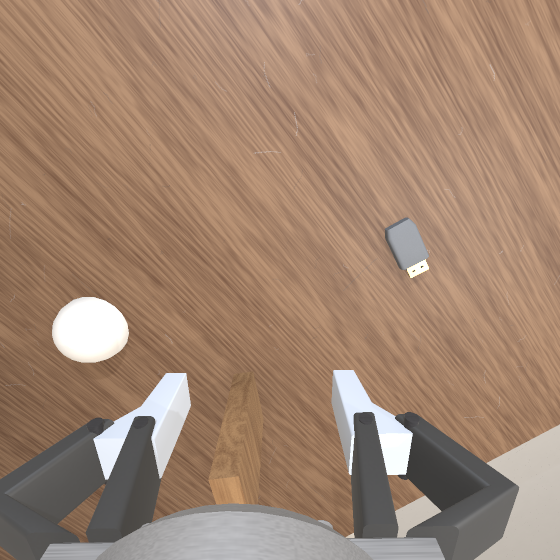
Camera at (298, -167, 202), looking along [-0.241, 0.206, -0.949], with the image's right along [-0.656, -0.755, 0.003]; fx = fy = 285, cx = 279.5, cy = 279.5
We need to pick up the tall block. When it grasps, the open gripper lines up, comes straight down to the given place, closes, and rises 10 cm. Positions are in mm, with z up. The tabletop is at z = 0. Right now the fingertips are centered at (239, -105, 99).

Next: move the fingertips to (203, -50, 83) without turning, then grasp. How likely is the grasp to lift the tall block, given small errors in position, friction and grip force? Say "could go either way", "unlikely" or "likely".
likely

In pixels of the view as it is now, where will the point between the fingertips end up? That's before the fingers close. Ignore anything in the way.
(232, 463)

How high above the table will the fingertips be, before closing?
83 mm

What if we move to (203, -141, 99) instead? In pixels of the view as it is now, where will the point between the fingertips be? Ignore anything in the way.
(376, 394)

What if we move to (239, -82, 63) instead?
(234, 368)
